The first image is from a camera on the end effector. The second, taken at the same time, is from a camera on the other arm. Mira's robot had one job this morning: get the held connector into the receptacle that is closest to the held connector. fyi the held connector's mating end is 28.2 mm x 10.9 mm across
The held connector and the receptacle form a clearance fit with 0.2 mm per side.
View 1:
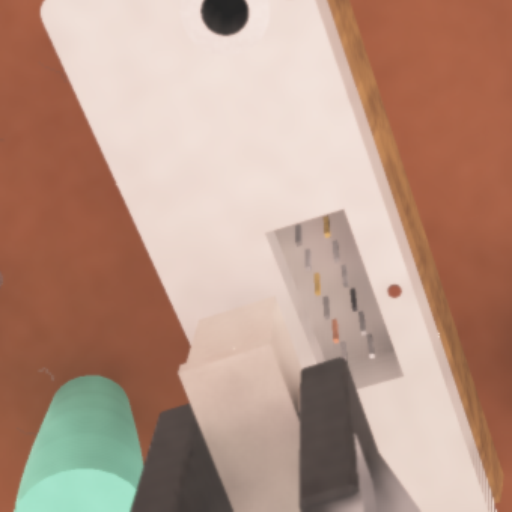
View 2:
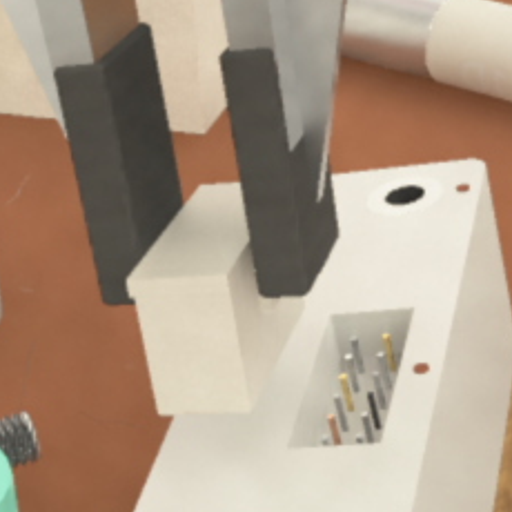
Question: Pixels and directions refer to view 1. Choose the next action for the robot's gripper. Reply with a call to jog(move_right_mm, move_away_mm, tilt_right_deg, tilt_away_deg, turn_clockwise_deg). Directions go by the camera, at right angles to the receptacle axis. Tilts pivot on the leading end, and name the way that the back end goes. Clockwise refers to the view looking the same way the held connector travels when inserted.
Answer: jog(9.3, -9.7, 0, 9, 0)

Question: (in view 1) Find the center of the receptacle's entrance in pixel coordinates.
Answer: [336, 307]

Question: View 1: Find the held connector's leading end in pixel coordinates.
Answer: [271, 397]

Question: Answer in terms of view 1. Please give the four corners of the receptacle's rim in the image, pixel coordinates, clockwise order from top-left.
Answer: [264, 233], [344, 208], [404, 376], [330, 396]

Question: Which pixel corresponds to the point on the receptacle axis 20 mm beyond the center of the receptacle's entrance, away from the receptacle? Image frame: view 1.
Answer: [343, 395]

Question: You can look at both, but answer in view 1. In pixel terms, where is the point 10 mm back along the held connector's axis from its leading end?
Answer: [268, 436]

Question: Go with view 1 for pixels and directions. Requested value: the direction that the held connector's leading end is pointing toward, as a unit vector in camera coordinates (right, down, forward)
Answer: [0.02, -0.23, 0.97]

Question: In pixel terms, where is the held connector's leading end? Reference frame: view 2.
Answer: [236, 360]

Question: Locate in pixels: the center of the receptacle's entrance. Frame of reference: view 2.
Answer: [353, 374]

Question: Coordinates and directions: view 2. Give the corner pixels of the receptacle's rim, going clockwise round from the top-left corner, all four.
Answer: [329, 314], [414, 307], [380, 443], [286, 448]

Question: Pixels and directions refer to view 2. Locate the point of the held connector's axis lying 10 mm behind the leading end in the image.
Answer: [222, 283]

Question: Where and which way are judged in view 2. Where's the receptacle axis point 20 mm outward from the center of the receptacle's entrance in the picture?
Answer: [319, 234]

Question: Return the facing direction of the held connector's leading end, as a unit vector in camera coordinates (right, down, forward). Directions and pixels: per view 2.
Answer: [0.15, 0.89, 0.42]

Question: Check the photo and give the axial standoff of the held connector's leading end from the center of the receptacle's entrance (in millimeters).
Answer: 8

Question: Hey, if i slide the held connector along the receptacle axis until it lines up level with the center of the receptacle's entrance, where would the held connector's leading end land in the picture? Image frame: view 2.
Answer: [251, 411]

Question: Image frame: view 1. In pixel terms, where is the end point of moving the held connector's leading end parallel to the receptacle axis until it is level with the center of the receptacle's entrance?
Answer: [272, 364]

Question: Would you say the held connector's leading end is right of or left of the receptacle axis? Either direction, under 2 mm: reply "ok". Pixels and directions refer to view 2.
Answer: left

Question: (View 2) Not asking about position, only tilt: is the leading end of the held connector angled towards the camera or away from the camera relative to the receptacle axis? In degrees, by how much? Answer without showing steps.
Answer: 7 degrees towards

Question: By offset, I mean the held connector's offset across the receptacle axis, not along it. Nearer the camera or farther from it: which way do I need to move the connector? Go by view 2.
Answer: Farther from it.

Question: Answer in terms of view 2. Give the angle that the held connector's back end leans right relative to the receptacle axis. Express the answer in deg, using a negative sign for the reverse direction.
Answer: 5
